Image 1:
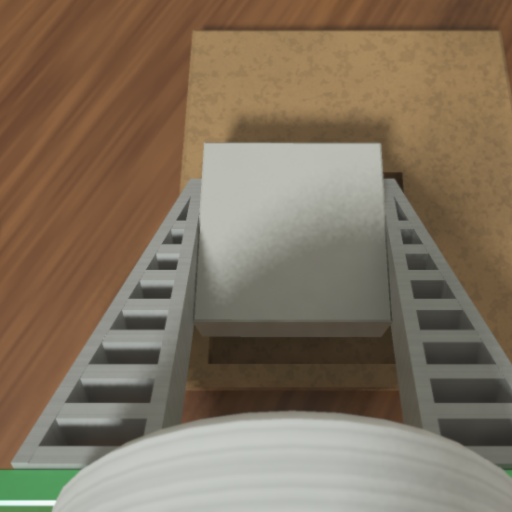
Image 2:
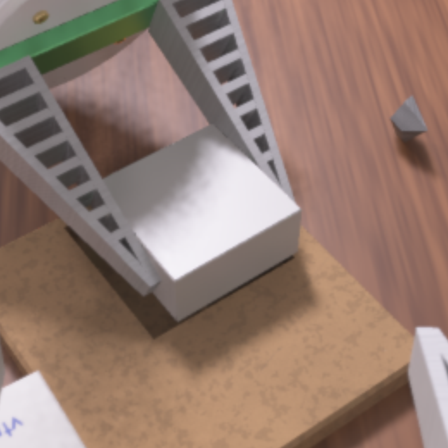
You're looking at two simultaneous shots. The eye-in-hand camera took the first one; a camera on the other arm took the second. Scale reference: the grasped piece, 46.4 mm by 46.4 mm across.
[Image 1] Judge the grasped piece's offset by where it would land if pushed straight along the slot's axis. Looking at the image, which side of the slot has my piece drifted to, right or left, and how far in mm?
Left, 5.5 mm
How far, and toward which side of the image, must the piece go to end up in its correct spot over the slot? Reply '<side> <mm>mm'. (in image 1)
right 5.5mm
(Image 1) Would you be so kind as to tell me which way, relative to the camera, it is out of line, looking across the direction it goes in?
Away from the camera
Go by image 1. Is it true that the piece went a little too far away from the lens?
Yes
